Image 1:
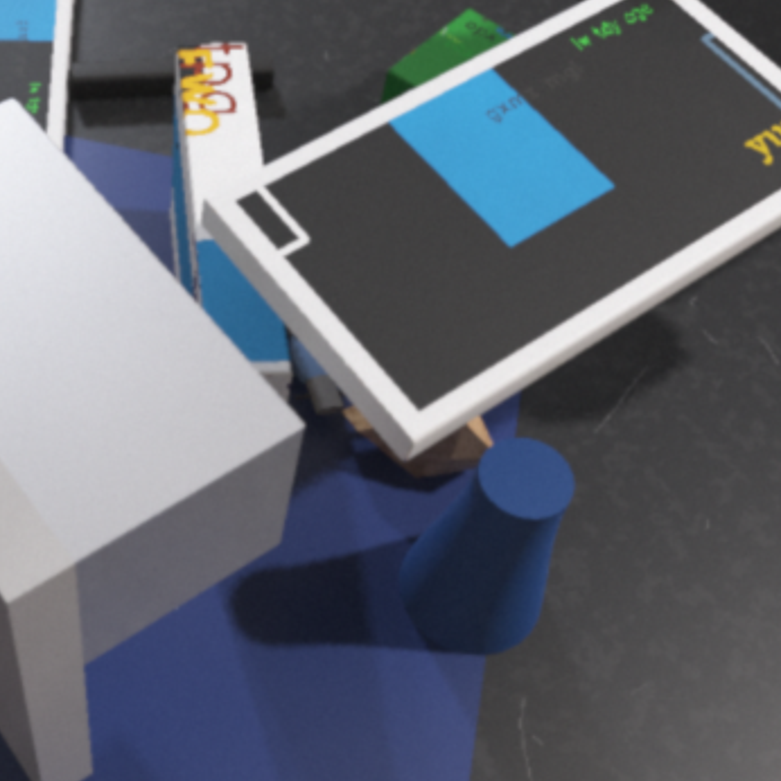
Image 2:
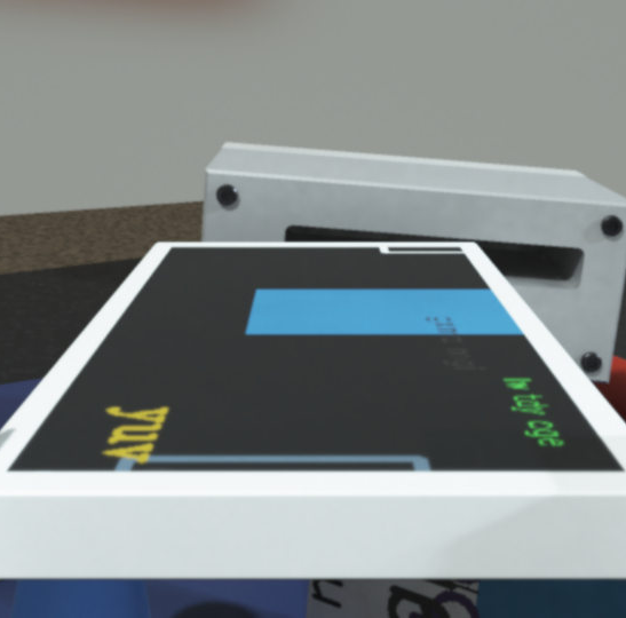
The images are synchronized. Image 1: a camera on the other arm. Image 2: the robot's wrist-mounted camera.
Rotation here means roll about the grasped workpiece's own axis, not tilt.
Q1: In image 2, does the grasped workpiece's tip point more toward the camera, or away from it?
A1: away
